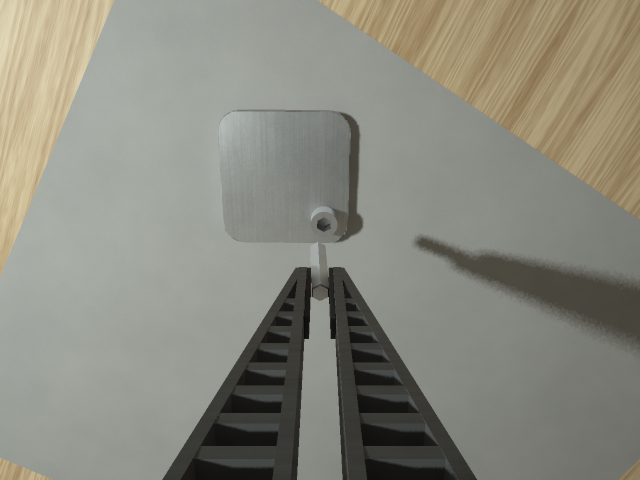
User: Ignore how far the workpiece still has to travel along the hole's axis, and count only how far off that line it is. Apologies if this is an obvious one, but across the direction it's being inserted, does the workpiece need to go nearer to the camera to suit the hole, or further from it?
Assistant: further
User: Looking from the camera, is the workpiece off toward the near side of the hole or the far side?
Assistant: Near side
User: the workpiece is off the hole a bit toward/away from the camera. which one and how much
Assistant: toward, 3 mm
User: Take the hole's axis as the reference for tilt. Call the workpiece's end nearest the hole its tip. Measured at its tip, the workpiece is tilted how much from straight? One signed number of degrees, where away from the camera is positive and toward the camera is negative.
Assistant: -5.6°
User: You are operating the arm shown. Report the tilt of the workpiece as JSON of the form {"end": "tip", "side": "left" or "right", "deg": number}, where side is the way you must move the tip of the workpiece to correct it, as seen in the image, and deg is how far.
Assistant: {"end": "tip", "side": "right", "deg": 1.6}
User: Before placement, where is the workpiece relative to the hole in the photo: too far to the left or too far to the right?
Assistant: It's too far to the left.
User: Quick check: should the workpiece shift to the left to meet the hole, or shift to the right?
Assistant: It should shift to the right.
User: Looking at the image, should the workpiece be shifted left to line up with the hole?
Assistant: No
